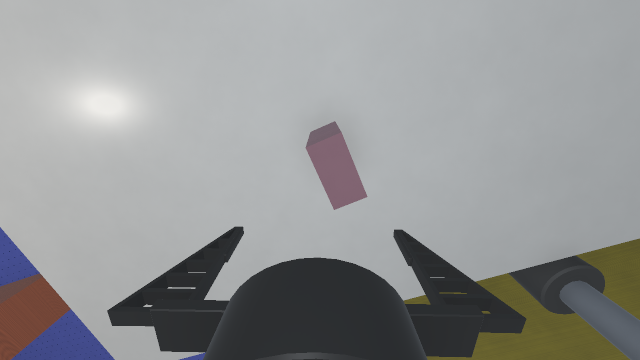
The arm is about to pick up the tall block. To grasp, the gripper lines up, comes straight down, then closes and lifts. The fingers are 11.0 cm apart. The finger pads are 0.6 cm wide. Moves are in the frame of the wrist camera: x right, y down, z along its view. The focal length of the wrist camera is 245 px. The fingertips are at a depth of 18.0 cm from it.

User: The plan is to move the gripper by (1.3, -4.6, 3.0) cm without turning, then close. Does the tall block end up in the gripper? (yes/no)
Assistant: no
